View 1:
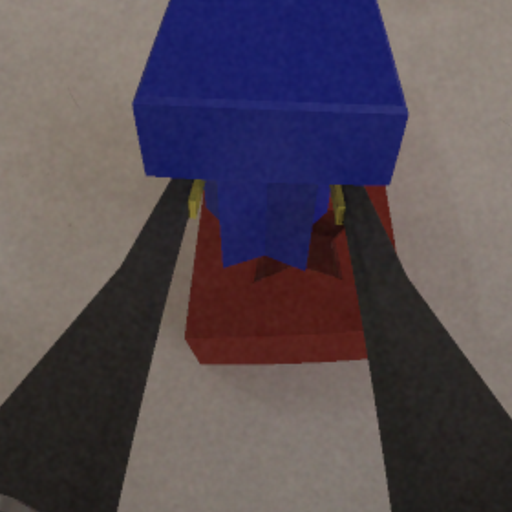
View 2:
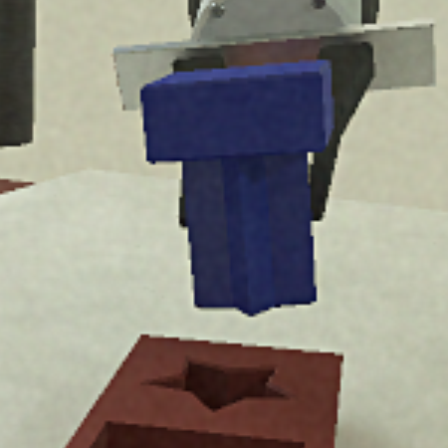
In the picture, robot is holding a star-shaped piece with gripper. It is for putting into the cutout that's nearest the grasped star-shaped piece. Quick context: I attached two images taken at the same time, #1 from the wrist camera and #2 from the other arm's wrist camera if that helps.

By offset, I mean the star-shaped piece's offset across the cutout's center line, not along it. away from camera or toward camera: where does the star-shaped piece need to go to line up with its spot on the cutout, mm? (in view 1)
away from camera, 11.9 mm
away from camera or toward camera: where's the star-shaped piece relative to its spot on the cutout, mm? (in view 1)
toward camera, 11.9 mm
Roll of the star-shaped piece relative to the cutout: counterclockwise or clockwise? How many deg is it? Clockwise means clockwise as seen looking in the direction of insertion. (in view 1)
clockwise, 0.3°
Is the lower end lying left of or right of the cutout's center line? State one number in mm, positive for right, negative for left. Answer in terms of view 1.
-8.4
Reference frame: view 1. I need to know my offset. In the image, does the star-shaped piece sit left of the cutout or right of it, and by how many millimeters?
Left of it, 8.4 mm
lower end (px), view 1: (265,227)
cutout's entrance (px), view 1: (295,231)
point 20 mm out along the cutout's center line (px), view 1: (289,191)
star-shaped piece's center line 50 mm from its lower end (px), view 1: (271,83)
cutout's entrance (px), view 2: (223,382)
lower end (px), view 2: (257,301)
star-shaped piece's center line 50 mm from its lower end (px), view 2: (243,123)
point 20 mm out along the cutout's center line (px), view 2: (228,313)
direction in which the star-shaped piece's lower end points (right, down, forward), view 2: [0.09, 0.95, 0.29]
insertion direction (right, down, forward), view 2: [-0.05, 0.95, 0.32]
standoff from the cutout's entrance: 20.5 mm
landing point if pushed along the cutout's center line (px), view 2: (252,370)
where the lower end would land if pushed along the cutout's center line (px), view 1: (274,266)
